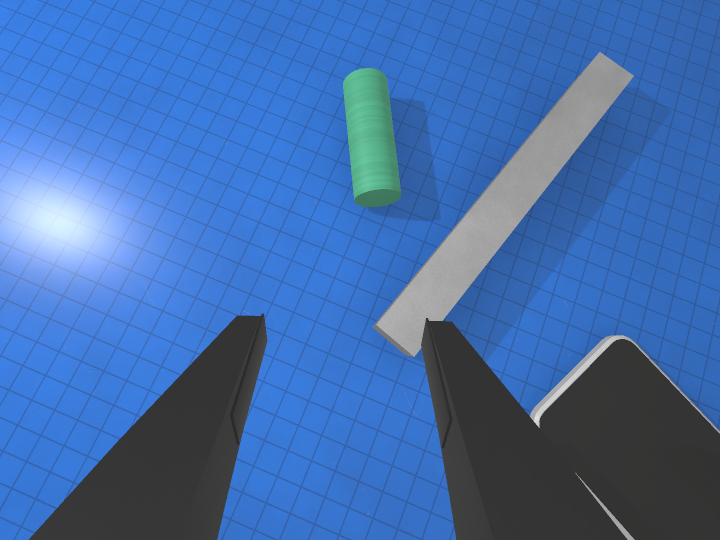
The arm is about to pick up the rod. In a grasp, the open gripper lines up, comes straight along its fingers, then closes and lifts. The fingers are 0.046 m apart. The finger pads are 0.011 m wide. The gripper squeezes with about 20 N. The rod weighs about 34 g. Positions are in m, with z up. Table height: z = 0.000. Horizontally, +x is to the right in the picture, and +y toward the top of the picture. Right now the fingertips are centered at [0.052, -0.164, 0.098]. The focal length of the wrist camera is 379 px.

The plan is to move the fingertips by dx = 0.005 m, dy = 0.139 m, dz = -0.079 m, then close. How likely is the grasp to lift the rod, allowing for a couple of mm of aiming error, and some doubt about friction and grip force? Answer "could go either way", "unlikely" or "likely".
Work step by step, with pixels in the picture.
Open fingertips: [314, 84] and [395, 88]
Their height above the table: 0.019 m
Way in: clear.
The fingers overlap it by 0.015 m from their tips.
Width at the pads: 0.026 m
Once gripped, the pads press on it about 20° from head-on.
Weight: about 34 g
Center of mass: [371, 139]
The pads can hold that.
Answer: likely
